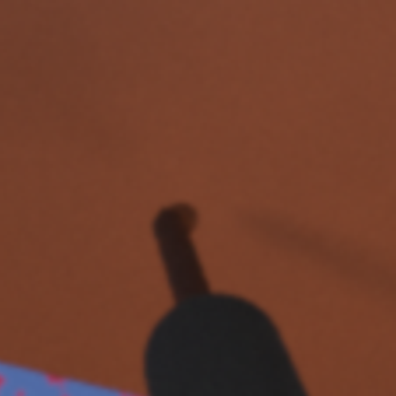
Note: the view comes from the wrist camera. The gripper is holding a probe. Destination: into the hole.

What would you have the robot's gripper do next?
Tilt the probe's rear end 3 degrees left, pivoting on its tip. Move the probe 1.5 mm right and 5.1 mm to the far side. Then slide it straight in.
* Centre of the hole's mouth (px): (180, 219)
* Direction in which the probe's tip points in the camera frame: [-0.05, -0.08, 1.00]
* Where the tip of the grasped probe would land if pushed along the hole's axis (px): (157, 175)
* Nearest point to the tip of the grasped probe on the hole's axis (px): (188, 256)
